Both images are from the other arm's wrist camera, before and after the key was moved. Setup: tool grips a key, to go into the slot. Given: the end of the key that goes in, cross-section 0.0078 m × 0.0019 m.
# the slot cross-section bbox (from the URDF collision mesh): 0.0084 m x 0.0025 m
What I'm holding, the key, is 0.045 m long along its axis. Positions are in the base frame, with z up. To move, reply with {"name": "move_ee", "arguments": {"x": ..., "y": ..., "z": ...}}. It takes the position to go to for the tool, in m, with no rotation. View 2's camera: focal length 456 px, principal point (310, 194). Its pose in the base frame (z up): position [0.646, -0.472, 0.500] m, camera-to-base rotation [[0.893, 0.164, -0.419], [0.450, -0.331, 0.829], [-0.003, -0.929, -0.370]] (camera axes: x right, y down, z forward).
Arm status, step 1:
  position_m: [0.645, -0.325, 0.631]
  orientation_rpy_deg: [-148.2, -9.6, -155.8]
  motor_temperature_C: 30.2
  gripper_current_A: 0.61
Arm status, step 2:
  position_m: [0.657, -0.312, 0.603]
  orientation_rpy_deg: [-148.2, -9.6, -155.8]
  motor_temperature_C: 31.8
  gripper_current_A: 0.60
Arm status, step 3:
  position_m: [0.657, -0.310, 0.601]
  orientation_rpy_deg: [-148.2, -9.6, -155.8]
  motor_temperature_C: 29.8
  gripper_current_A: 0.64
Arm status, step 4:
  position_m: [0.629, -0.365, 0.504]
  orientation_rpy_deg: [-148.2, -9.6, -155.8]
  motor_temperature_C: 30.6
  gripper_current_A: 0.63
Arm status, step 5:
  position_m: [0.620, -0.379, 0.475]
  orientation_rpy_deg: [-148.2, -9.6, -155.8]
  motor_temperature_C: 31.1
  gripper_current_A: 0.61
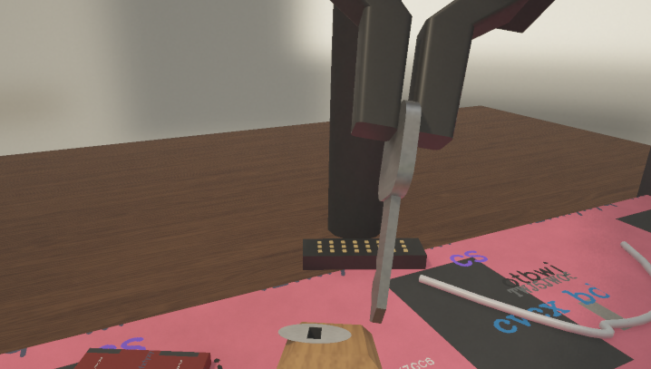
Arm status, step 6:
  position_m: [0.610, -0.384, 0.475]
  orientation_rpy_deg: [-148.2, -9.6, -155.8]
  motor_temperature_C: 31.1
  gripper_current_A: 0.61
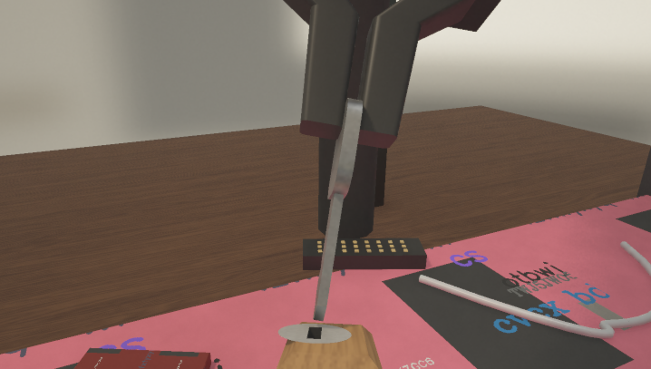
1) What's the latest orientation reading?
[-148.2, -9.6, -155.8]
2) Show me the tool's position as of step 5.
[0.620, -0.379, 0.475]
